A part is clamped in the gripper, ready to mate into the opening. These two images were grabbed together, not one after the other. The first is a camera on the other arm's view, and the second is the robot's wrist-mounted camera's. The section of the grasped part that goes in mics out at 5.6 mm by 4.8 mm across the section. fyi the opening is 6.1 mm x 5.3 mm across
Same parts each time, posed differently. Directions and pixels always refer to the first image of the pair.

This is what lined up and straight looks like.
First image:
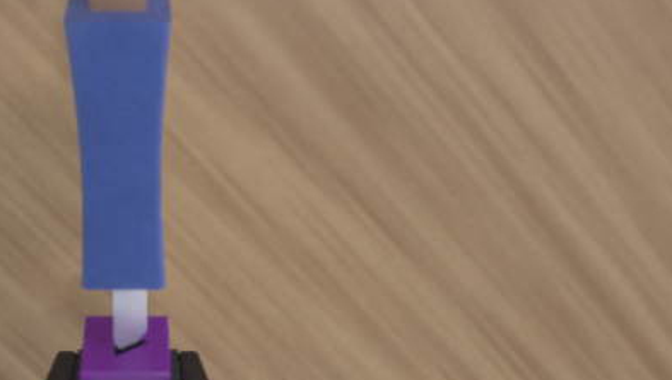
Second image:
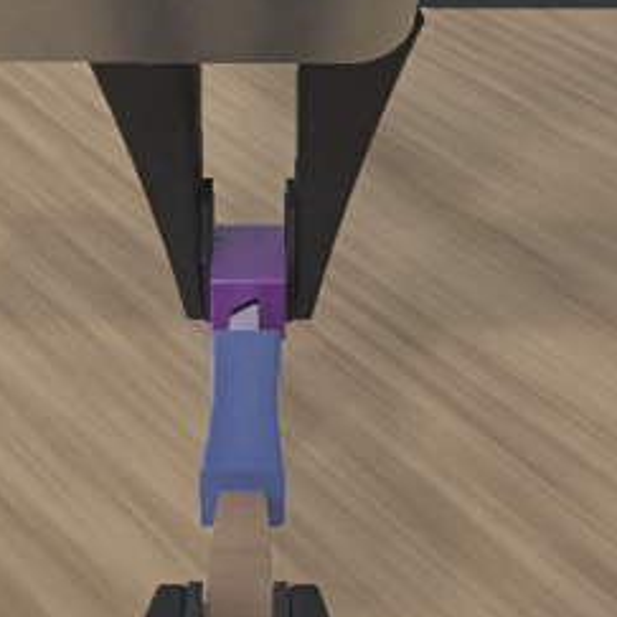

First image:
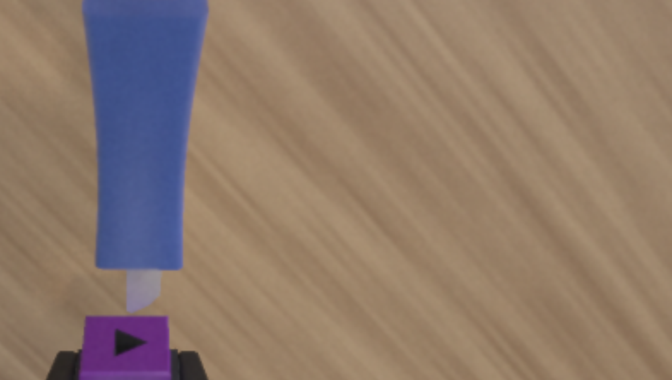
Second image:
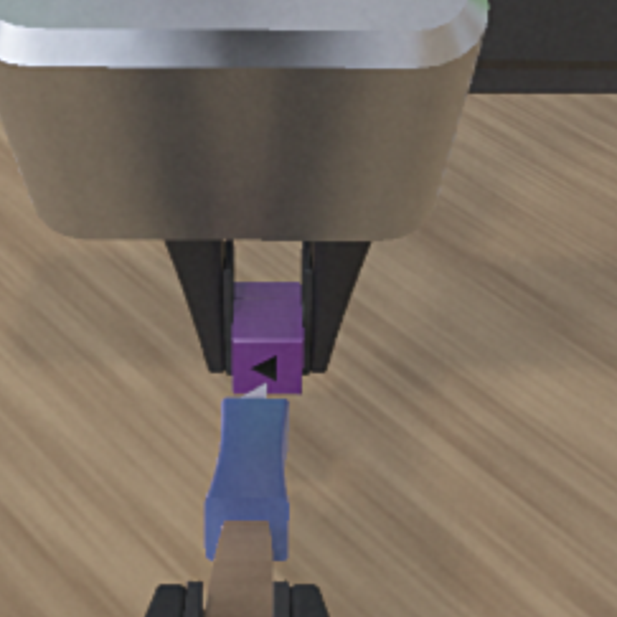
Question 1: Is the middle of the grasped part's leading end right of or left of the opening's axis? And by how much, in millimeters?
1.9 mm right

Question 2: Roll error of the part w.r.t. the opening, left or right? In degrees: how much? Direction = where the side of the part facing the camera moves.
0 degrees

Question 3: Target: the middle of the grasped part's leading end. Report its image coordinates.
(137, 304)

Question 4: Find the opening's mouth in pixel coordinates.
(125, 342)

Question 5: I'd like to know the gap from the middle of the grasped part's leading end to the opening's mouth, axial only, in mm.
6.7

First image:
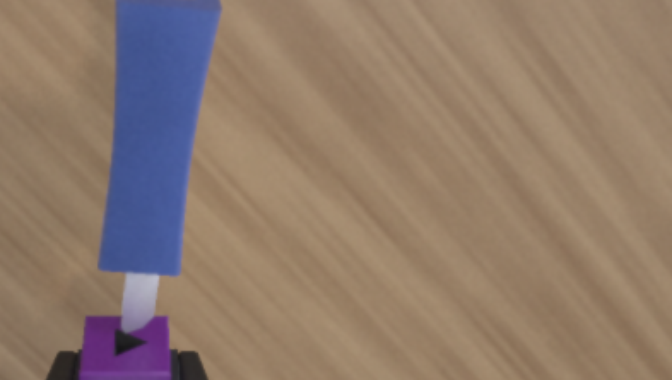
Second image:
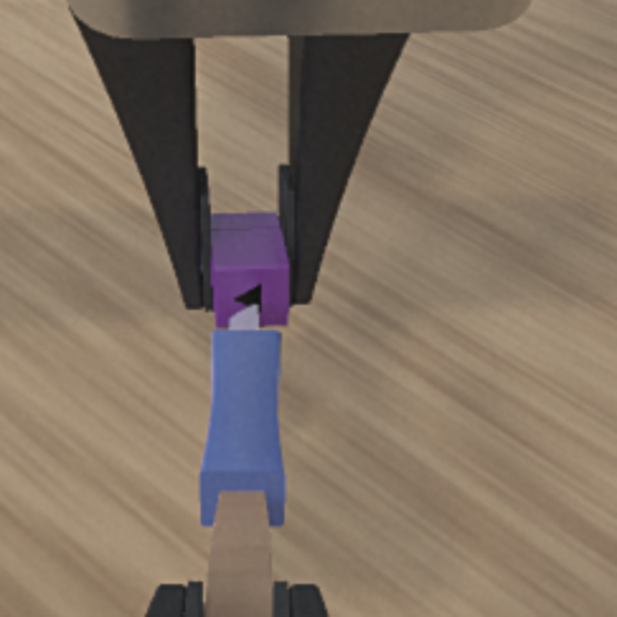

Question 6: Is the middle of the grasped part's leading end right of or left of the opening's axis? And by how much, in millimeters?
0.9 mm right

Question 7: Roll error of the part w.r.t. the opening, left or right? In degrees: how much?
0 degrees

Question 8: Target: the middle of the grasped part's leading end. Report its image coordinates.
(131, 326)

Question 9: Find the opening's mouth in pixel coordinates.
(125, 342)

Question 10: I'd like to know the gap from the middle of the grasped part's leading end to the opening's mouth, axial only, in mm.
1.4
